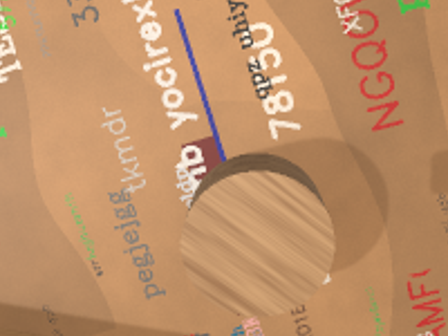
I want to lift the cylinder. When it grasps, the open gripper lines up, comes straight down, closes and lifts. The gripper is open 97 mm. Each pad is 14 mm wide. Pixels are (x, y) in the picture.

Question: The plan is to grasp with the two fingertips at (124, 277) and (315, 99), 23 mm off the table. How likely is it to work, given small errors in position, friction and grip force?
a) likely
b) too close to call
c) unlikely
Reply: b
